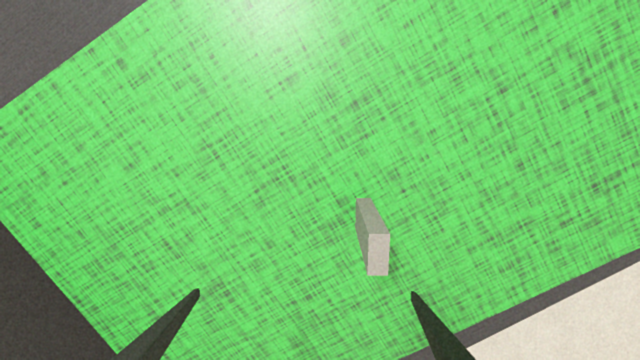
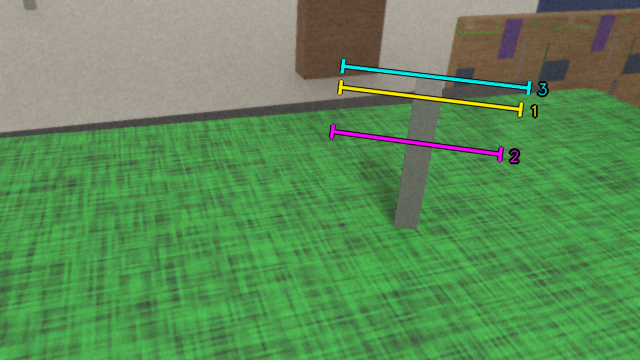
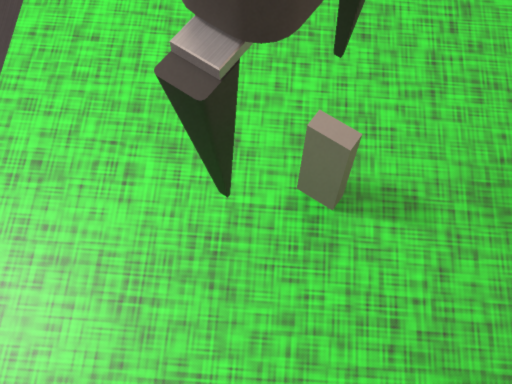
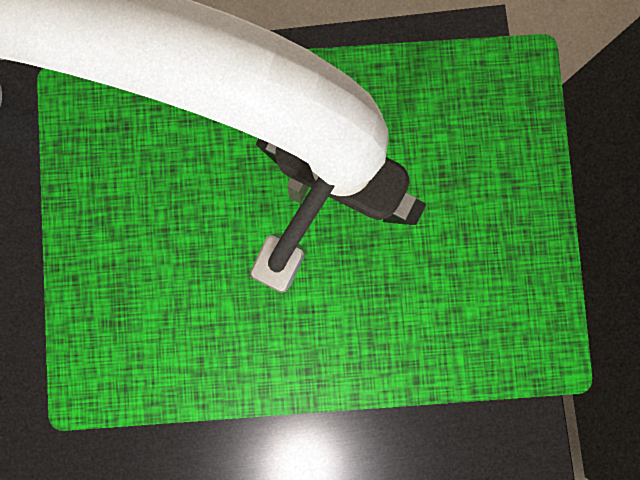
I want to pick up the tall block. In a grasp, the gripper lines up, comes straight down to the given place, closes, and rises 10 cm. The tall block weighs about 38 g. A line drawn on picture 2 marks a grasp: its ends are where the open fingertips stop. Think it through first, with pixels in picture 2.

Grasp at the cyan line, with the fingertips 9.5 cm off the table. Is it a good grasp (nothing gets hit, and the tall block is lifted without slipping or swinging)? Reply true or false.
Open fingertips: (343, 66) and (528, 88)
Way in: clear.
Between the pads: nothing. They close 0.6 cm short of it.
Answer: false
